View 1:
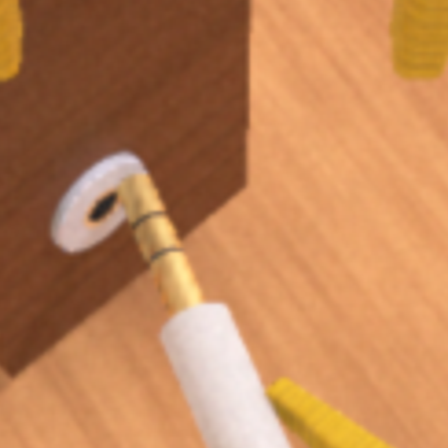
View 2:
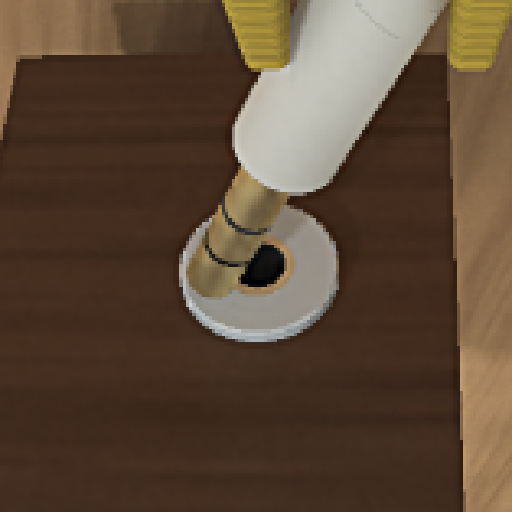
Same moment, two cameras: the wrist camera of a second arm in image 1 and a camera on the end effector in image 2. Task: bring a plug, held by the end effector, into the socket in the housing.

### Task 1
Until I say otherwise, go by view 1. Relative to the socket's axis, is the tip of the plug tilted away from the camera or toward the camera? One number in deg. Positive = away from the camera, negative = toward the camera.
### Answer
9
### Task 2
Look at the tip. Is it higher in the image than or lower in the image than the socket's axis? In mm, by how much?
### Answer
Higher, 7 mm
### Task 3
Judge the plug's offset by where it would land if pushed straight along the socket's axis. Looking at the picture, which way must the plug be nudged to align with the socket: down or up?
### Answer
Down
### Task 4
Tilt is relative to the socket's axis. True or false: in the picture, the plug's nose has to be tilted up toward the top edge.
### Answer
False
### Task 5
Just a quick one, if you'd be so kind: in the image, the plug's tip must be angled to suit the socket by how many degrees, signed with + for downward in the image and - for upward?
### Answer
+20°
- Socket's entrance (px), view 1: (103, 207)
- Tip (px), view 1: (131, 181)
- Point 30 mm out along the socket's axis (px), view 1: (221, 320)
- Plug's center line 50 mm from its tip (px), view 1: (239, 428)
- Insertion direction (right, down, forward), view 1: [-0.68, -0.65, 0.34]
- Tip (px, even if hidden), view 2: (208, 279)
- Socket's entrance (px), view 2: (258, 265)
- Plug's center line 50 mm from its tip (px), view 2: (353, 31)
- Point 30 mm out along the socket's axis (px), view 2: (240, 112)
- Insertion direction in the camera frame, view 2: [0.00, 0.55, 0.83]
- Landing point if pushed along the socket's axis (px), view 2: (209, 284)
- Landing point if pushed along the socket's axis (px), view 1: (127, 178)
